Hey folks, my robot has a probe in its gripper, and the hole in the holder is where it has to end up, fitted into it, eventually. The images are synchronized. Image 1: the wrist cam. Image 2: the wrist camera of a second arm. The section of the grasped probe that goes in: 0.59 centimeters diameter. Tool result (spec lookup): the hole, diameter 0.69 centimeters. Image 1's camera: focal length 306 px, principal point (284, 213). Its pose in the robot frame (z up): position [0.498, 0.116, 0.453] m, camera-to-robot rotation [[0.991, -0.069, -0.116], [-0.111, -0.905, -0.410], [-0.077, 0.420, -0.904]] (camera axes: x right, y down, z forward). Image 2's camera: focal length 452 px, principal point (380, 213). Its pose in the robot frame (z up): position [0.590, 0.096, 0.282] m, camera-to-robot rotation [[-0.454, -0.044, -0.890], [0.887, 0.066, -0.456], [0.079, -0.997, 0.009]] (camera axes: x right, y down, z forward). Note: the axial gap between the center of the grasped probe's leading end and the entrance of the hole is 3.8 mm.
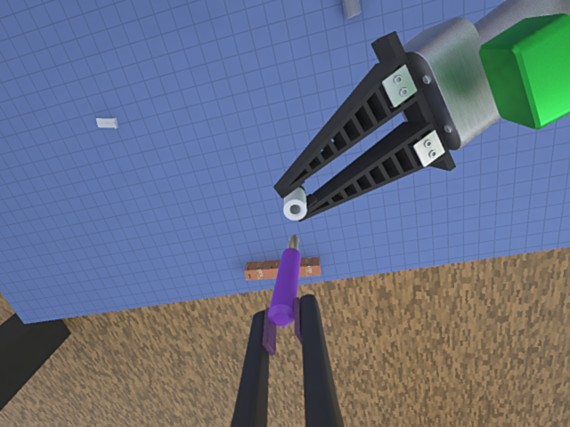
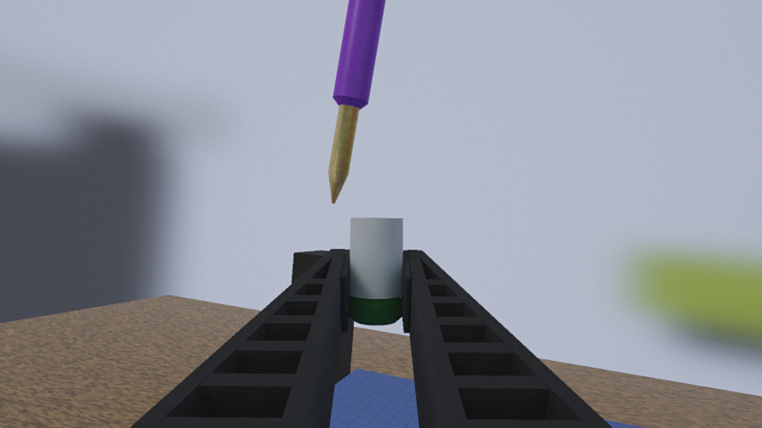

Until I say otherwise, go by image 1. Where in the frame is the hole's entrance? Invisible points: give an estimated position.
(295, 210)

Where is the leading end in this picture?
(294, 234)

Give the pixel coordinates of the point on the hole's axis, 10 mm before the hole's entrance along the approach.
(295, 217)

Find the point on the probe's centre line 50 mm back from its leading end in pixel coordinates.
(287, 276)

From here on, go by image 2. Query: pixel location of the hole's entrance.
(376, 217)

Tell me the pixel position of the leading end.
(333, 203)

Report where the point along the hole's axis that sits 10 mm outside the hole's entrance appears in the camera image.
(377, 180)

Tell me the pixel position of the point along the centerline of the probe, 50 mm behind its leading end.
(362, 30)

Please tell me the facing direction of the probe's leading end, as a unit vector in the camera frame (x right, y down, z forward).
[-0.17, 0.99, 0.03]

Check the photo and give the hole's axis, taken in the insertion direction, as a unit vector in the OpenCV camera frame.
[-0.01, 1.00, 0.01]

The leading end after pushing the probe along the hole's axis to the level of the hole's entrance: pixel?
(333, 216)

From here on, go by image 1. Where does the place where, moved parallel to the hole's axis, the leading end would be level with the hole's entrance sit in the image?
(294, 231)

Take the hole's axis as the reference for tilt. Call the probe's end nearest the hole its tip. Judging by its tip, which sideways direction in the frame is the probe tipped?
Right

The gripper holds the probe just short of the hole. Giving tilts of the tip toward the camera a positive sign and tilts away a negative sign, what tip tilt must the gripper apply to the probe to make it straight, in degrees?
+8°

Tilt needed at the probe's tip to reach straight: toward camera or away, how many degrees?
Toward, 8°

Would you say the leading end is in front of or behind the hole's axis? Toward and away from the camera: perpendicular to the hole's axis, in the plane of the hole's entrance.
Behind

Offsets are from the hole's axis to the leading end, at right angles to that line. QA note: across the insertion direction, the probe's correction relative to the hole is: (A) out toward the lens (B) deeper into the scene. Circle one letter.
A

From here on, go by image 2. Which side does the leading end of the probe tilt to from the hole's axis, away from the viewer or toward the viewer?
Away

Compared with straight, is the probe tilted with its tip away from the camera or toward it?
It's tilted with its tip away from the camera.
